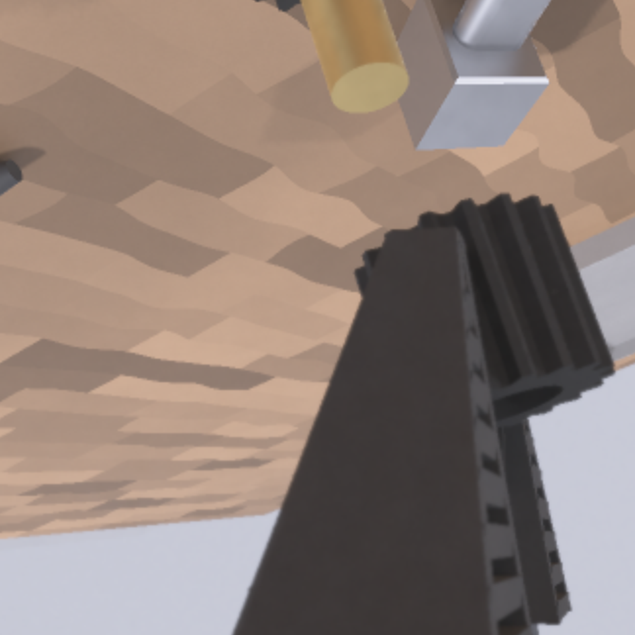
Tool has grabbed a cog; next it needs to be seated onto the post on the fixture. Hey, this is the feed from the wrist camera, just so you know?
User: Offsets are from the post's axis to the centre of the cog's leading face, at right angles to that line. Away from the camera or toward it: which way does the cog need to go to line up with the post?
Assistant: toward
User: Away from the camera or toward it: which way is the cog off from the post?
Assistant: away
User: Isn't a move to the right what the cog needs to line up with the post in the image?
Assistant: No
